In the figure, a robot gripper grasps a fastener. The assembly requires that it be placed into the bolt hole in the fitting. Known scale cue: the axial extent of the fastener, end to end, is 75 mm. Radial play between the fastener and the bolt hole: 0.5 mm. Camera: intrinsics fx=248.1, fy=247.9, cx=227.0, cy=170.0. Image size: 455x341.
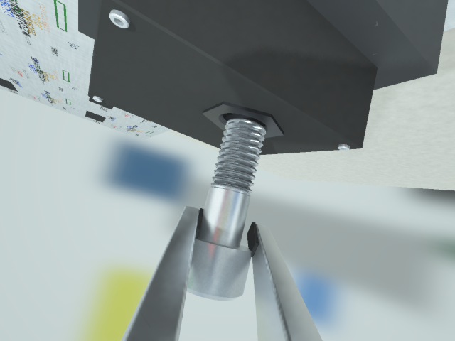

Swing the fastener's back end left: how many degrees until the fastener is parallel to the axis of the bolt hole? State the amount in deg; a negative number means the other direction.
1
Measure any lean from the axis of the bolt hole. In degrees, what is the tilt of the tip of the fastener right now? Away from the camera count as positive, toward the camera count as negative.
+3°
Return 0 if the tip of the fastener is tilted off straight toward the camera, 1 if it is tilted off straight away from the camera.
1
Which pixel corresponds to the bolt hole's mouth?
[242, 124]
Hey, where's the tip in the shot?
[246, 126]
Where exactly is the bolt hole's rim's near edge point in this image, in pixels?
[244, 116]
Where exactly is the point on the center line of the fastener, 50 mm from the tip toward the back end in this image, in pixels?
[220, 230]
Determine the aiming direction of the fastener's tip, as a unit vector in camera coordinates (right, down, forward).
[0.24, -0.95, 0.18]
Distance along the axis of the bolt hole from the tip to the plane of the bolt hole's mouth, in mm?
0.6 mm
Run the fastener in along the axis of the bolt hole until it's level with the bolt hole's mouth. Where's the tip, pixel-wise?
[246, 125]
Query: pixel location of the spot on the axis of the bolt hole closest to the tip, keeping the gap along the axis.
[242, 125]
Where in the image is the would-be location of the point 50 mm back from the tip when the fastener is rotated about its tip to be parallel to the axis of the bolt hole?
[219, 229]
